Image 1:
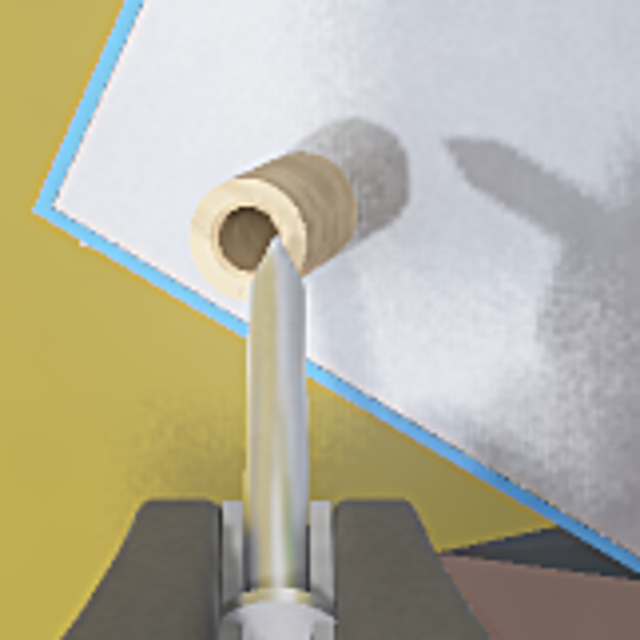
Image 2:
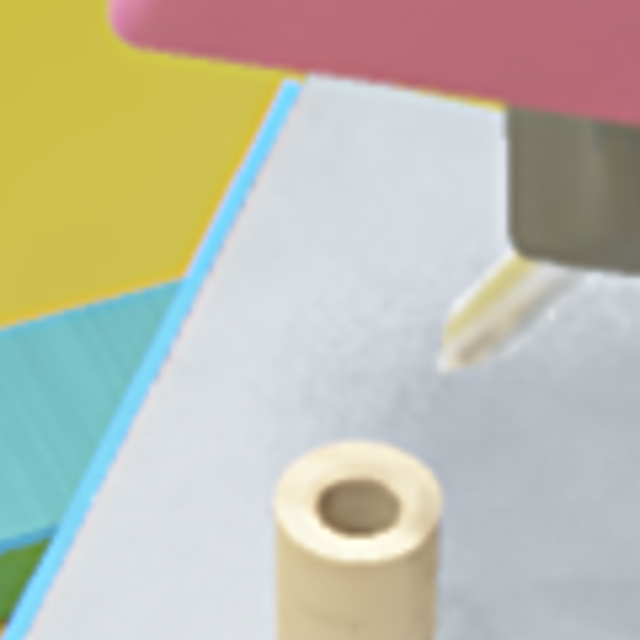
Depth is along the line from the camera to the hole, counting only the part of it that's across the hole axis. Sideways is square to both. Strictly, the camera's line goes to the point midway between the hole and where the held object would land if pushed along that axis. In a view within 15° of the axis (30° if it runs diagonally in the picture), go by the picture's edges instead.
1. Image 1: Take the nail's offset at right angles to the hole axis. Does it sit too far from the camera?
No.
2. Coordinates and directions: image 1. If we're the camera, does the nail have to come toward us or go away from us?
away from us
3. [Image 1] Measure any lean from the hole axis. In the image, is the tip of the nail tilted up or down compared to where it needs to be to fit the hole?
up
